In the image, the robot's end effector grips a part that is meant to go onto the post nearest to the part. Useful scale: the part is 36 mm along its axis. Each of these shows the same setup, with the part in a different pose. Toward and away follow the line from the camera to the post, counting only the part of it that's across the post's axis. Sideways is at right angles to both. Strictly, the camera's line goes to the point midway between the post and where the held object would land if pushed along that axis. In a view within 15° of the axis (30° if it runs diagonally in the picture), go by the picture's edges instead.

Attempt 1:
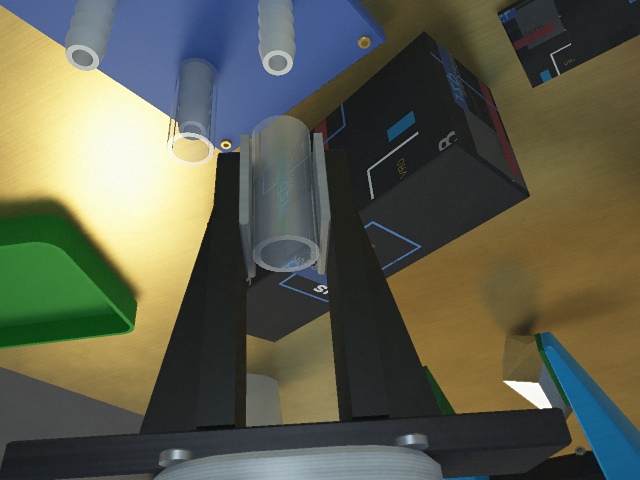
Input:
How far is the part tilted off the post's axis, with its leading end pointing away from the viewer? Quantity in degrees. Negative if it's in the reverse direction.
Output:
0.0
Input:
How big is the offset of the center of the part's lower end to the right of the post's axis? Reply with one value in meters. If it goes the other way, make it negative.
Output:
0.0000
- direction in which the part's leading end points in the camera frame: [-0.07, -0.82, 0.57]

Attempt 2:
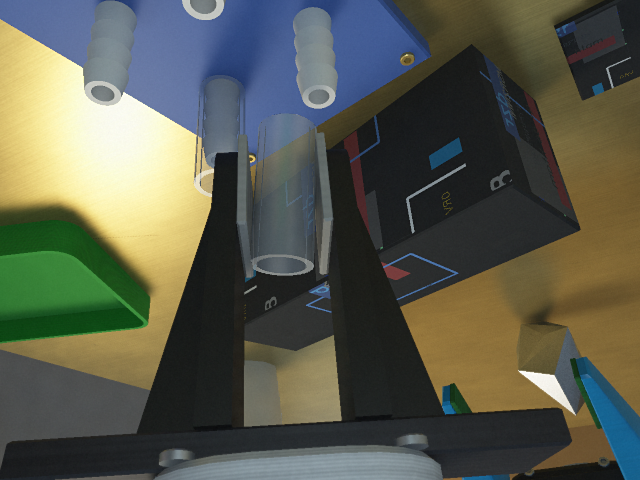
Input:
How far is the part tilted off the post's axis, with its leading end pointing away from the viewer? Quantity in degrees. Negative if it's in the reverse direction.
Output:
-7.2
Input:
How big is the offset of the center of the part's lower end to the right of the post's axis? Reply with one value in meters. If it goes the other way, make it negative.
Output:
-0.0084
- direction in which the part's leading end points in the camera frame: [0.02, -0.93, 0.37]

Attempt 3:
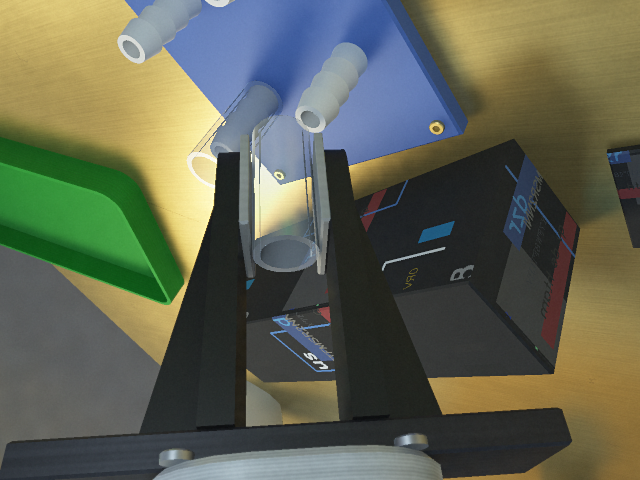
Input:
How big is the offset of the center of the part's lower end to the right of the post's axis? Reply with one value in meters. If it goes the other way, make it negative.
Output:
-0.0037
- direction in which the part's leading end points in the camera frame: [-0.07, -0.82, 0.57]

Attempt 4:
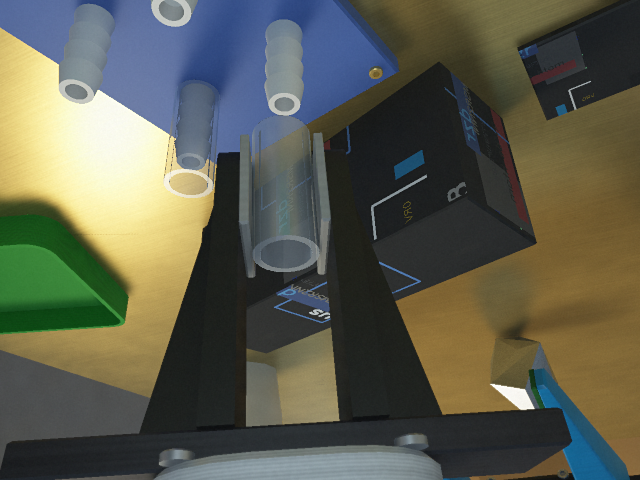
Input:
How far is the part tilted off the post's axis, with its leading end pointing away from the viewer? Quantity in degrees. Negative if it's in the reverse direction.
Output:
+4.5
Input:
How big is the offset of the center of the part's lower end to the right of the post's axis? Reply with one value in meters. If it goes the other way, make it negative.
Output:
-0.0009
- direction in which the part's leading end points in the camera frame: [-0.07, -0.82, 0.57]

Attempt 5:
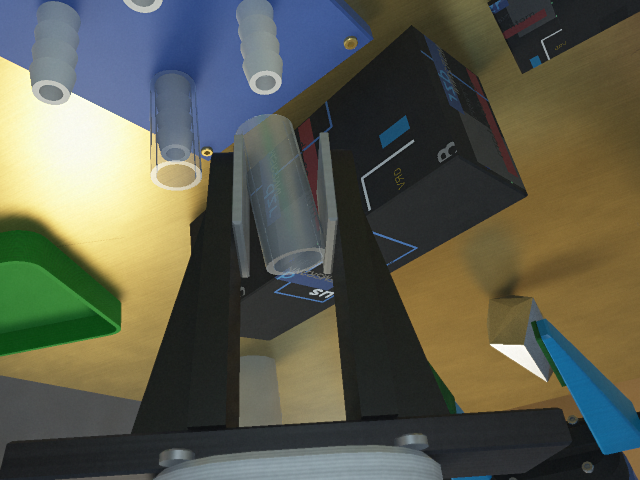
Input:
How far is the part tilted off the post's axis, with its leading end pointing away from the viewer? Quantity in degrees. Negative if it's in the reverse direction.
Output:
-6.0
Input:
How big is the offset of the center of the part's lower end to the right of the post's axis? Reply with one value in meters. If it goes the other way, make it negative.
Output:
-0.0023
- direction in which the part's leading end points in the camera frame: [-0.25, -0.89, 0.38]

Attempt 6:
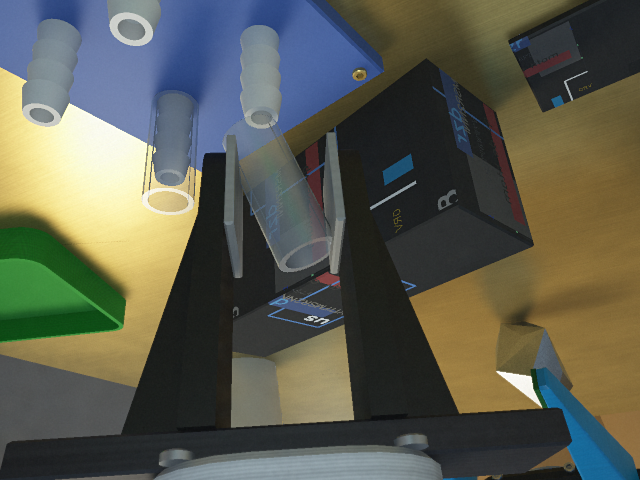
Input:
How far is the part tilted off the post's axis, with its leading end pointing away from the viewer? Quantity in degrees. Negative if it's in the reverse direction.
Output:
-1.2
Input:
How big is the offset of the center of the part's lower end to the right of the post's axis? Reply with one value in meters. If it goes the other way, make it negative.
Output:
-0.0030
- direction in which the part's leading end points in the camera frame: [-0.42, -0.83, 0.38]

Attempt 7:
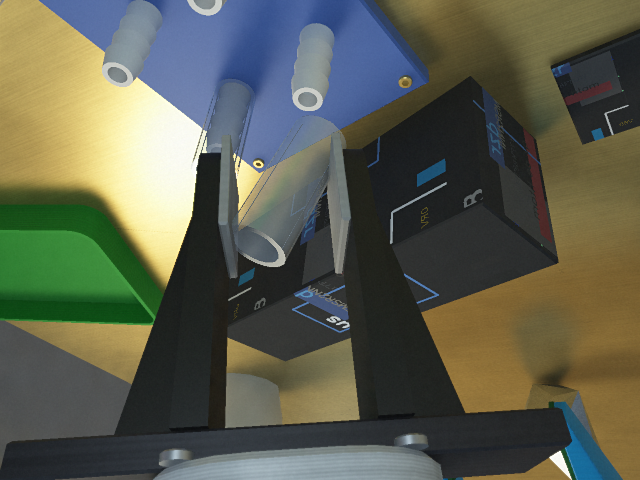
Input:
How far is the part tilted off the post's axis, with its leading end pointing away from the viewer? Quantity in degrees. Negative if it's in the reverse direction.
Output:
-2.6
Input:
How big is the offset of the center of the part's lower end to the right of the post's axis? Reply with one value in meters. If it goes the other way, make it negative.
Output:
+0.0047
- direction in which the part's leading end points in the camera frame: [0.39, -0.76, 0.51]
